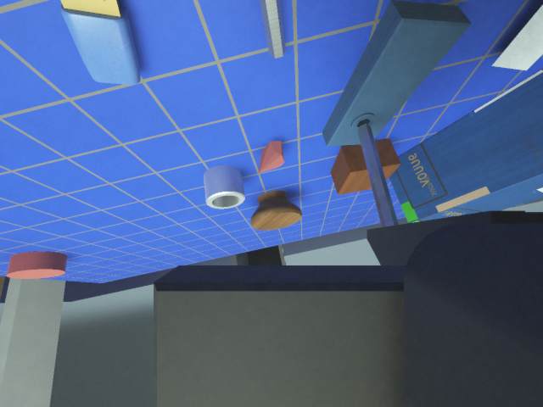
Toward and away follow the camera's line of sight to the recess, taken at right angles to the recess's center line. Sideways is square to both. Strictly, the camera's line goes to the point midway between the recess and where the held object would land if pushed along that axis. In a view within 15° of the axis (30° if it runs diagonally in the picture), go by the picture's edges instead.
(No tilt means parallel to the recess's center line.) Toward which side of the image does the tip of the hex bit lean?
Right

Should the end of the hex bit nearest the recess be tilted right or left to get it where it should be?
left

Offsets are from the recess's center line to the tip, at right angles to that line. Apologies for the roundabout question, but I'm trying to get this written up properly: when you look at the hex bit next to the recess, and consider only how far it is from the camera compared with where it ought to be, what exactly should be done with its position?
Move it farther from the camera

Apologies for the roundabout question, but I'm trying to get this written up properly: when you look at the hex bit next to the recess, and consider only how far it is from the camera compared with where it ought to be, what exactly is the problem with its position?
It's too close to the camera

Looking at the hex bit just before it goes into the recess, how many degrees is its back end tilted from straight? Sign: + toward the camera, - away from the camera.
+7°

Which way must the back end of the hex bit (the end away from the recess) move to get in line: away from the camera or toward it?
Away from the camera
